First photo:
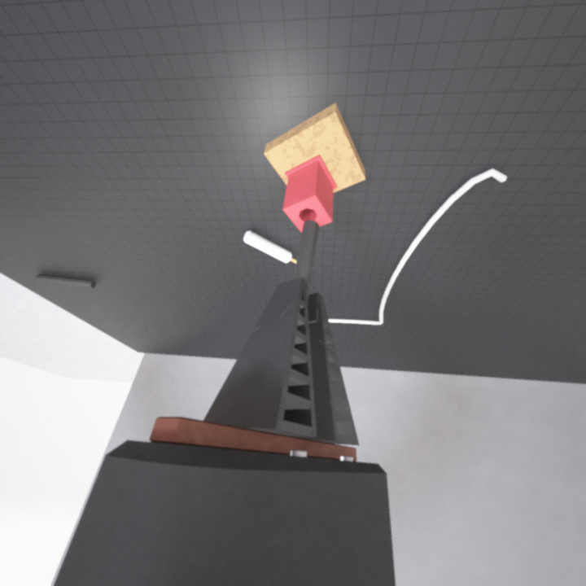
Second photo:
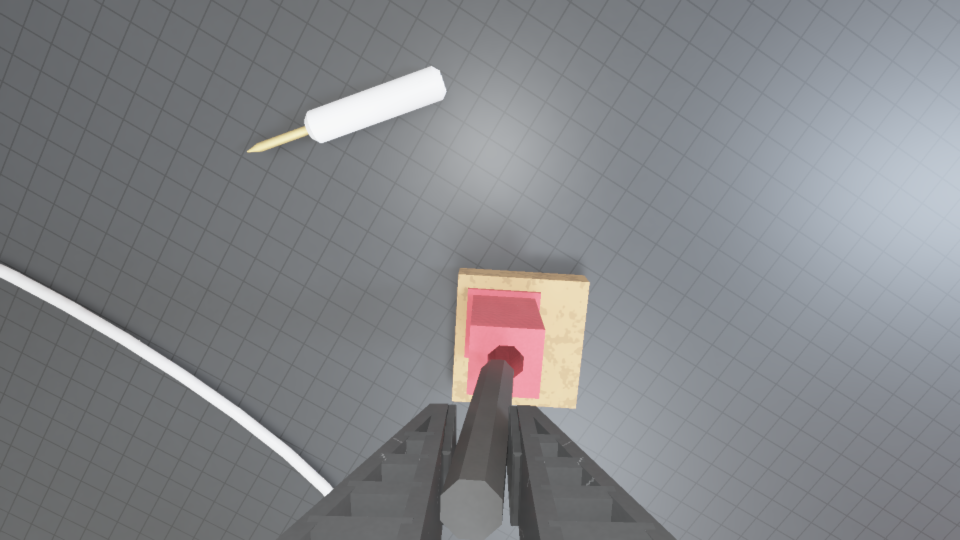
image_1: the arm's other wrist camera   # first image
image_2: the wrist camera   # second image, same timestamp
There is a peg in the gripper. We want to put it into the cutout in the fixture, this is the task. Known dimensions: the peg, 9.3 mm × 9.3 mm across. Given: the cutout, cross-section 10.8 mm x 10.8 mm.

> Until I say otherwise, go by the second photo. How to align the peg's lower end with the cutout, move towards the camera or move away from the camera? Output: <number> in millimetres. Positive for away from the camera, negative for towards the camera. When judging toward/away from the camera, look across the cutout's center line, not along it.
-1.0

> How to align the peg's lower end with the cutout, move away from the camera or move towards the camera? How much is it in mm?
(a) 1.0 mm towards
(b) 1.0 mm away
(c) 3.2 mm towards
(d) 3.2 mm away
a

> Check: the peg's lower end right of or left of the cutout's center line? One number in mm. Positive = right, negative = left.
-2.6

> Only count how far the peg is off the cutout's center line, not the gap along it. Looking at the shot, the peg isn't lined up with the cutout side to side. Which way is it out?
Left

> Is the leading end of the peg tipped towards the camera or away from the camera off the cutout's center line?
Away

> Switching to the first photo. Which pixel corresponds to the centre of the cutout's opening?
(308,215)

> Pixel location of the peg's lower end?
(311,225)

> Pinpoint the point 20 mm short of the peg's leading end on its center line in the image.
(306,253)

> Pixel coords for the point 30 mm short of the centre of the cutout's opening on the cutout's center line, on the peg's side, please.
(304,254)

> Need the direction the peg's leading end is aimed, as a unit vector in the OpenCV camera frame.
[0.15, -0.90, 0.40]

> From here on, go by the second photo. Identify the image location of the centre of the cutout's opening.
(505,362)

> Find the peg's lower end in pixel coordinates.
(497,375)

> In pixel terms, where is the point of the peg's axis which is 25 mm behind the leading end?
(491,406)

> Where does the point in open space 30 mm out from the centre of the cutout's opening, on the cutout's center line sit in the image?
(509,412)

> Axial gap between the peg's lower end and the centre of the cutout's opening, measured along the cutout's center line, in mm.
6.5 mm

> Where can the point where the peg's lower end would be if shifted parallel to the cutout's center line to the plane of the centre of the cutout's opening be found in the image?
(496,366)

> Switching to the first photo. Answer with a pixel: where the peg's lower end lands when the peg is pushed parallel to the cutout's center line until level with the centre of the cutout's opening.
(311,217)
